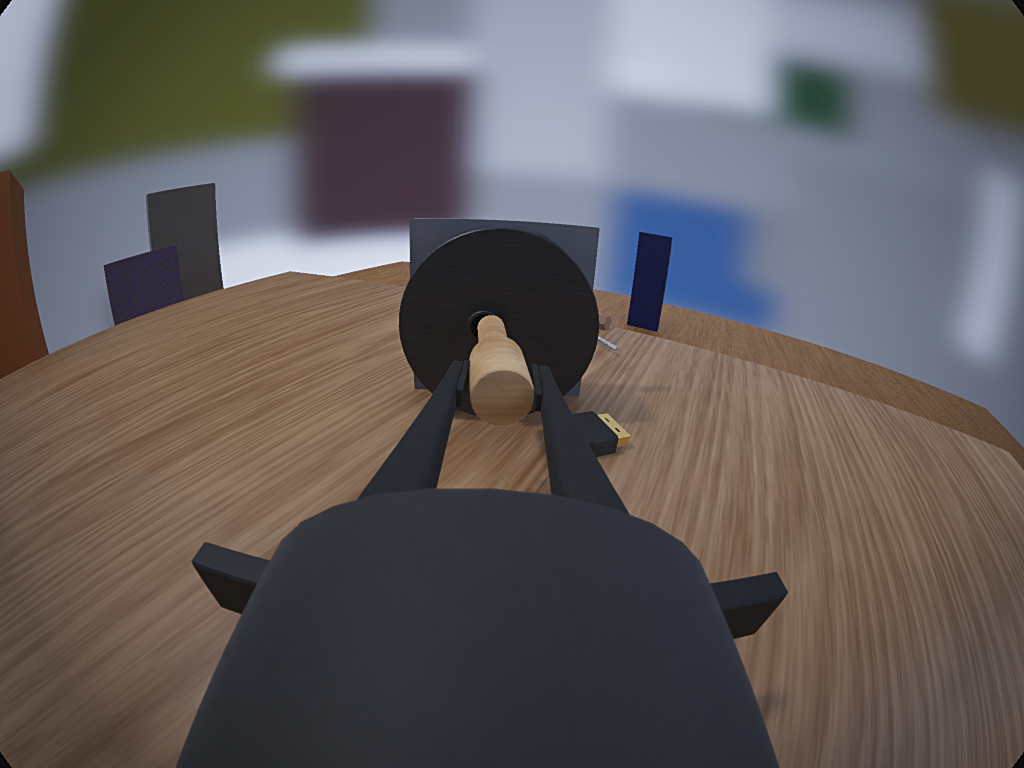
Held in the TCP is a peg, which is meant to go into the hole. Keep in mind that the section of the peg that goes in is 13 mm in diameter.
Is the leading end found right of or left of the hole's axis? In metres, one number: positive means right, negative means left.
0.0034
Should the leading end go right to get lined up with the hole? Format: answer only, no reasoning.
no
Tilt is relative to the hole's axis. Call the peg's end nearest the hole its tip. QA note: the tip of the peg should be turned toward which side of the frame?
Right
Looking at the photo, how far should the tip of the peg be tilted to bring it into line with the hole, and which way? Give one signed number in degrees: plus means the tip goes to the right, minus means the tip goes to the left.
6°
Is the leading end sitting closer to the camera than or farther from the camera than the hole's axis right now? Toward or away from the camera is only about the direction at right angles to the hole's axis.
closer
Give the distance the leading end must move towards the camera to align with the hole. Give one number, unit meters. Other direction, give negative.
-0.0016
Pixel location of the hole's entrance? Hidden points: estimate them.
(483, 327)
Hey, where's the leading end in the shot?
(490, 327)
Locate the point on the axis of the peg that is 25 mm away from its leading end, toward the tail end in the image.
(493, 345)
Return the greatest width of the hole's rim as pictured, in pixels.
27
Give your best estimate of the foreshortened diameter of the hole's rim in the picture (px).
25
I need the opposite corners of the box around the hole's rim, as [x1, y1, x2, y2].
[470, 314, 497, 339]
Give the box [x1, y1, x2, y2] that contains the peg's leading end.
[480, 317, 501, 337]
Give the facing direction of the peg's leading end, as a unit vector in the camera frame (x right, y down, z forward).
[-0.10, -0.45, 0.89]
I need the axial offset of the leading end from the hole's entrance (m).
0.0025
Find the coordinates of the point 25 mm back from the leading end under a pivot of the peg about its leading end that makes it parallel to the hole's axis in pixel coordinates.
(488, 345)
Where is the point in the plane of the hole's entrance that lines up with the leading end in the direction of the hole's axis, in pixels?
(491, 325)
